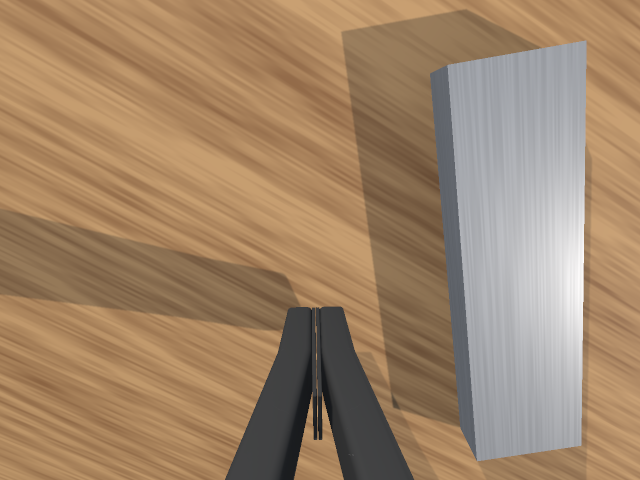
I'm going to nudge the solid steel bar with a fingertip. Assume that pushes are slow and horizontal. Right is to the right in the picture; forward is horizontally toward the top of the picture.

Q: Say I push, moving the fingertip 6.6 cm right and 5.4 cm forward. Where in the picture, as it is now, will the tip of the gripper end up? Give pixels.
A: (546, 156)

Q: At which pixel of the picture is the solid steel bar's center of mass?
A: (510, 272)

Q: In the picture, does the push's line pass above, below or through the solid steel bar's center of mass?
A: Above it

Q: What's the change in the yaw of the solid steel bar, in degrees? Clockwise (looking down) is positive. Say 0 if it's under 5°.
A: 29

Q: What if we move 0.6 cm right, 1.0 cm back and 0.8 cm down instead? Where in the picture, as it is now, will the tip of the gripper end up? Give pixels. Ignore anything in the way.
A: (331, 344)
